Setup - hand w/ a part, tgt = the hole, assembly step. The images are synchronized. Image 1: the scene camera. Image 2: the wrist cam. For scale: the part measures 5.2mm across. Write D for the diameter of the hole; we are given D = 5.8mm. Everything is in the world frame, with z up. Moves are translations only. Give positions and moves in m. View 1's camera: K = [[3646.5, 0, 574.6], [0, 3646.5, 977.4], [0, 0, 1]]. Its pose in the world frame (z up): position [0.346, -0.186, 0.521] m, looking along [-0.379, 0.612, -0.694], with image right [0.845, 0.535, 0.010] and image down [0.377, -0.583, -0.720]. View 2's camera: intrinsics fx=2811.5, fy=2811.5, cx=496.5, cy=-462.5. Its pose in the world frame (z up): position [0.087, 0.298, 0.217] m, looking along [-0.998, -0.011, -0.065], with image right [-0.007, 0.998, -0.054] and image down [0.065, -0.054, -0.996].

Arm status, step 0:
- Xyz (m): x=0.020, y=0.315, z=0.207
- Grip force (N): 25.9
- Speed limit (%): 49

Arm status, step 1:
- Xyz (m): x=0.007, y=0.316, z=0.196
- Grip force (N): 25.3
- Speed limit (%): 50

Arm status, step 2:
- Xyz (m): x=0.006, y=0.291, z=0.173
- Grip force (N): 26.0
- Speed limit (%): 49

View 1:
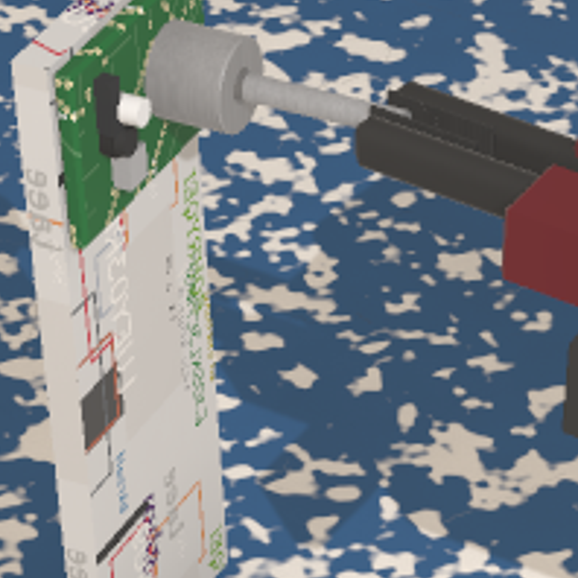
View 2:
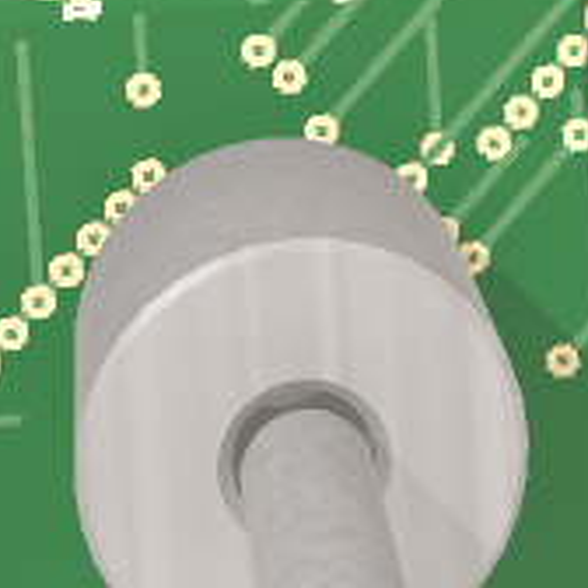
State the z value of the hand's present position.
0.173

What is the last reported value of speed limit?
49%

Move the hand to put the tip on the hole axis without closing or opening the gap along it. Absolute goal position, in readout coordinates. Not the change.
x=0.006, y=0.291, z=0.173

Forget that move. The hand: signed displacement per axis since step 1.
x=-0.001, y=-0.025, z=-0.023
